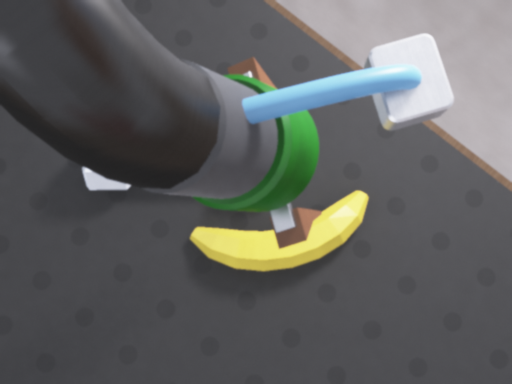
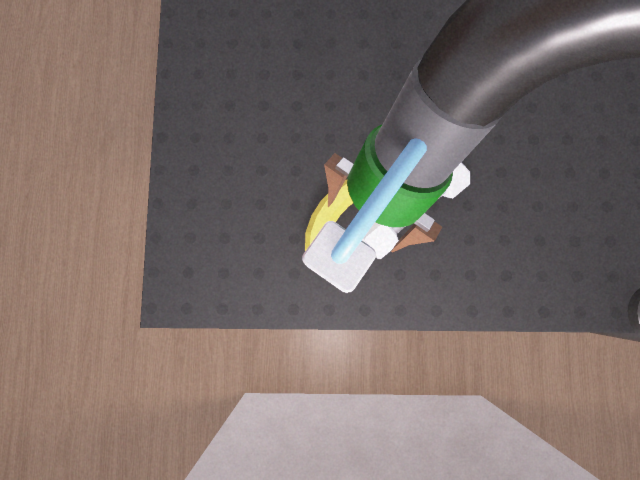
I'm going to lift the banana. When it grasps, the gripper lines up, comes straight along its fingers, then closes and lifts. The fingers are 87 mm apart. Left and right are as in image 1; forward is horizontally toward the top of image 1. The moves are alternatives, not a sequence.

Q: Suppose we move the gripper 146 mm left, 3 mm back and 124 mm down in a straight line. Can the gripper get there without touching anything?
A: No

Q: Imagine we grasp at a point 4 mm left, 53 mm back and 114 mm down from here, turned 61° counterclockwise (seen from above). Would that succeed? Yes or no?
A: No
